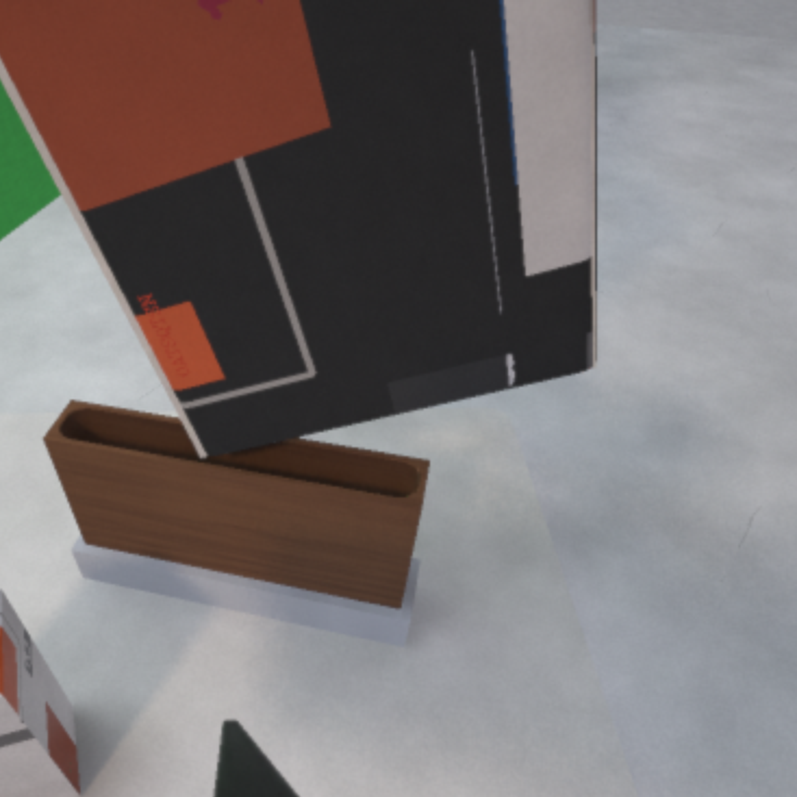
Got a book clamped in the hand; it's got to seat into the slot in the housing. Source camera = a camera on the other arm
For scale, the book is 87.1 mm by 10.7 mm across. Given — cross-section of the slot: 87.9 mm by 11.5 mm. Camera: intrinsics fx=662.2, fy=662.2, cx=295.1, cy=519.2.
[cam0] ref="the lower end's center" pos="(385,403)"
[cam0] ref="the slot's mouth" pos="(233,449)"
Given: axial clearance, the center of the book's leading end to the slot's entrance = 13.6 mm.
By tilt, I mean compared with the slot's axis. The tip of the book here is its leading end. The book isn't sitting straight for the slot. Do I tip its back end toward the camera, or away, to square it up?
Toward
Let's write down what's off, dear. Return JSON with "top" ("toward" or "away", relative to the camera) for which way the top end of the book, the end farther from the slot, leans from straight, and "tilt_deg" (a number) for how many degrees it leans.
{"top": "away", "tilt_deg": 6}
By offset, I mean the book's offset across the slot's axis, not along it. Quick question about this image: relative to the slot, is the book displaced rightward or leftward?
It's displaced rightward.
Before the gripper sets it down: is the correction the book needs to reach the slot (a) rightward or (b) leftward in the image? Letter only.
b
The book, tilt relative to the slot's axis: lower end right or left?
right
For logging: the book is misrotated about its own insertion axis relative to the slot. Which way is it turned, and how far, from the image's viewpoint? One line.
counterclockwise 13 degrees
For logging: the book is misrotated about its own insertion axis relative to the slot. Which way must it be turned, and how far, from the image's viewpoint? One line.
clockwise 13 degrees
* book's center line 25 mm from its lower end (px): (358,301)
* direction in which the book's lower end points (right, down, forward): [0.30, 0.69, 0.66]
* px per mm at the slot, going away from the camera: 2.9
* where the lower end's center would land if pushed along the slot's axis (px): (379,448)
